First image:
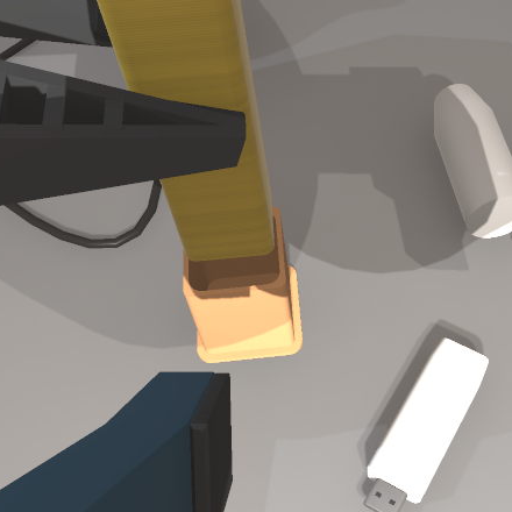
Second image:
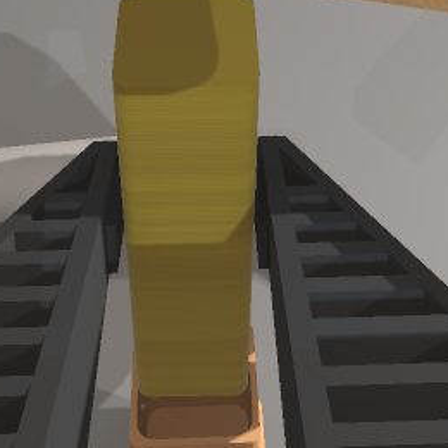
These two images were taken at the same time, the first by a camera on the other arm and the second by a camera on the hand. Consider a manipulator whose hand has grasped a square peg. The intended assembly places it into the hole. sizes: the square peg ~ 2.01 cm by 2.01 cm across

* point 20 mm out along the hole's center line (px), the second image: (191, 320)
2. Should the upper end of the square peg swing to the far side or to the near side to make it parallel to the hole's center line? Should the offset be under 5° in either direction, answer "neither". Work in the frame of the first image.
neither
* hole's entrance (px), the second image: (194, 381)
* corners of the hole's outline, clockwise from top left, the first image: (188, 218), (274, 210), (280, 282), (188, 292)
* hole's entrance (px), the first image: (233, 249)
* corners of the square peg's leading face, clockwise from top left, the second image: (141, 297), (244, 295), (248, 394), (136, 397)
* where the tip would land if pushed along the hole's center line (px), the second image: (194, 378)
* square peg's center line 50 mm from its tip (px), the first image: (188, 56)
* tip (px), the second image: (192, 344)
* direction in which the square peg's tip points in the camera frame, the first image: [0.03, 0.52, 0.85]
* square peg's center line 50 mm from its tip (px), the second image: (188, 160)
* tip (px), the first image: (229, 221)
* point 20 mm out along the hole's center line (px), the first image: (220, 198)
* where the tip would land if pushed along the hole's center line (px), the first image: (236, 249)
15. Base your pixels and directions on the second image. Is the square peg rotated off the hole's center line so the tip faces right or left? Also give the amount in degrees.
left, 1.1°
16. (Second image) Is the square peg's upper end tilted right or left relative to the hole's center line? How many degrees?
right, 1.1°
